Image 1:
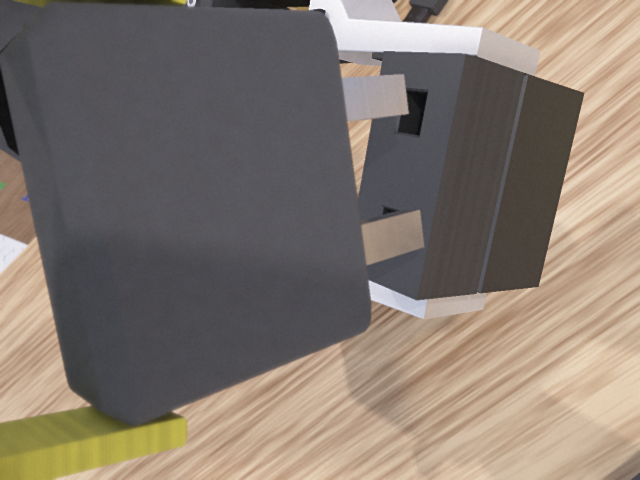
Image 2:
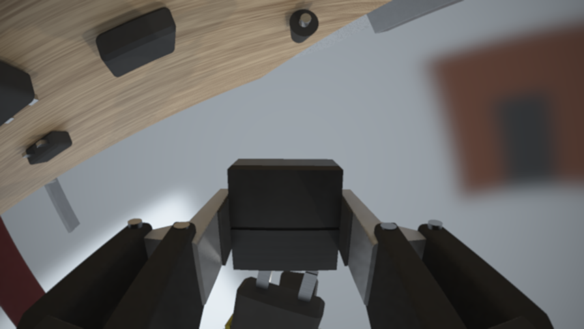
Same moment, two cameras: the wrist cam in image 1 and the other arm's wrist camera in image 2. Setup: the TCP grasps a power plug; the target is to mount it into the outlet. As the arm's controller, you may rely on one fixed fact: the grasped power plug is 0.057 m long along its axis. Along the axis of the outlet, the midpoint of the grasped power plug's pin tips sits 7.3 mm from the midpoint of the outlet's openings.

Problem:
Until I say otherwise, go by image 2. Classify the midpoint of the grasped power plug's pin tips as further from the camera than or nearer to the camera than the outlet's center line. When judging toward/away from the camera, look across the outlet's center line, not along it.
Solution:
Further
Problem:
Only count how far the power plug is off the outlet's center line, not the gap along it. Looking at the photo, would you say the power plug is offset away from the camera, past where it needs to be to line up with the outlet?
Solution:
Yes
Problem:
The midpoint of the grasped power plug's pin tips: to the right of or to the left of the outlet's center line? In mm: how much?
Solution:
2 mm right
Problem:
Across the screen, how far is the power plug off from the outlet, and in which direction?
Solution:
2 mm to the right
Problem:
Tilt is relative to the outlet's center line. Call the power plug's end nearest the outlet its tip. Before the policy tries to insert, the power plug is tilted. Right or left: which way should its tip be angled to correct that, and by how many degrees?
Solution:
Left, 12 degrees
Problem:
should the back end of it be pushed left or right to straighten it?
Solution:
right
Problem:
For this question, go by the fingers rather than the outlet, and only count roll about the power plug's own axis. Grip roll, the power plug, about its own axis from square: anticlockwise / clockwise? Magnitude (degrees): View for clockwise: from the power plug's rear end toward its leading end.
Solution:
1° clockwise
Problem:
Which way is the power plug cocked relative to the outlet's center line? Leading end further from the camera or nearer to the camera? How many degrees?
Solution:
0°
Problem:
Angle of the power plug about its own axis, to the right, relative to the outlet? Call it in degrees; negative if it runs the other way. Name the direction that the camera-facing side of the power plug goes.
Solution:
-13
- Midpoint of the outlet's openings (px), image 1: [399, 172]
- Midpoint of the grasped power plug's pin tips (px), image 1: [407, 162]
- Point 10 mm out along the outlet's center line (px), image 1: [361, 168]
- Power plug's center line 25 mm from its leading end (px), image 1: [287, 185]
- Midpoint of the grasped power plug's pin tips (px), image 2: [290, 265]
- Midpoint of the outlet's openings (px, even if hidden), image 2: [285, 260]
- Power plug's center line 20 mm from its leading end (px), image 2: [281, 296]
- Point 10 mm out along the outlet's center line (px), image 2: [285, 278]
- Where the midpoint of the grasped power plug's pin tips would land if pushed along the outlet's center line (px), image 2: [290, 252]
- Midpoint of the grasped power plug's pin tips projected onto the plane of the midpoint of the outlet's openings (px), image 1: [434, 166]
